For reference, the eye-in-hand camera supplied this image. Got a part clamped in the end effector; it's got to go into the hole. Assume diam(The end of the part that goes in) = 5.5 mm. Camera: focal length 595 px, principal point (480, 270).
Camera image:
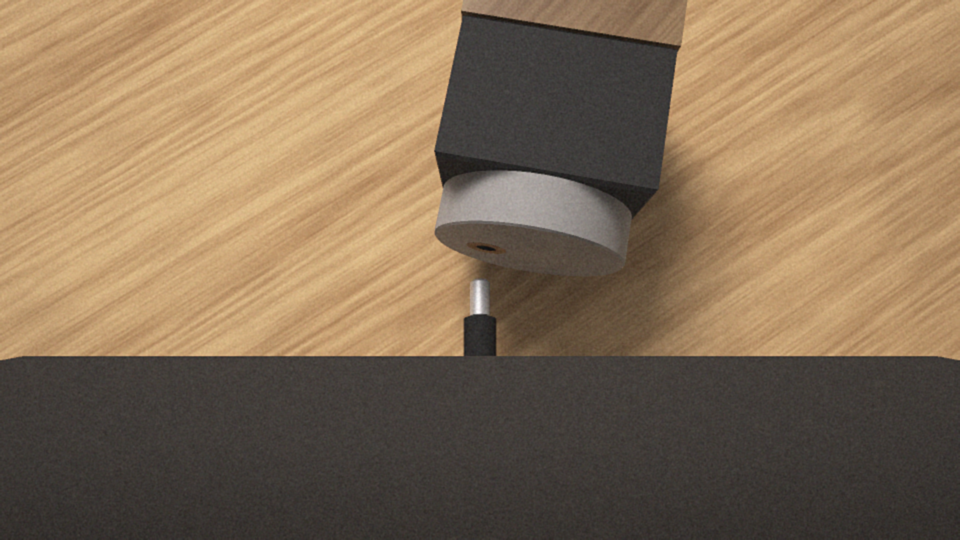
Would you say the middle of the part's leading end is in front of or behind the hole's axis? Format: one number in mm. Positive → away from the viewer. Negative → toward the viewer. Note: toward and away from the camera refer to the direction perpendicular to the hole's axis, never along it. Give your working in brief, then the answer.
Tip at (480, 280), hole at (486, 248)
Gap along the axis ≈ 9.6 mm
Pushed straight in, it lands at (486, 247)
Its miss has a component of 1.0 px toward the viewer
Scale that way ≈ 0.78 px/mm
Offset = 1.0 / 0.78 = 1.3 mm
Answer: -1.3

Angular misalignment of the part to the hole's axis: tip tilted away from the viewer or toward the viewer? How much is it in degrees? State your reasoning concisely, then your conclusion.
If it were straight, the part would be seen about 81° from end-on
It's seen about 72° from end-on
Its tail end leans 81 - 72 = 9° toward the viewer, so its tip points away from the viewer
Answer: away, 9°

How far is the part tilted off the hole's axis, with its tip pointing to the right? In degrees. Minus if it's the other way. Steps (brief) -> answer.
Tip at (480, 280)
10 mm back along its center line: (480, 315)
If it were straight, that would be at (473, 315)
The difference has a component of 6.5 px to the right
At about 3.66 px/mm, that's 6.5 / 3.66 = 1.8 mm
Its tail end leans asin(1.8 / 10) = 10° that way, so its tip points to the left
Answer: -10

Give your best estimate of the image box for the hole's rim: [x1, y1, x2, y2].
[476, 245, 496, 250]

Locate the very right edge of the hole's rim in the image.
(496, 250)

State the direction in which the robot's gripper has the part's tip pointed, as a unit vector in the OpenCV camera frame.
[0.00, -0.95, 0.32]
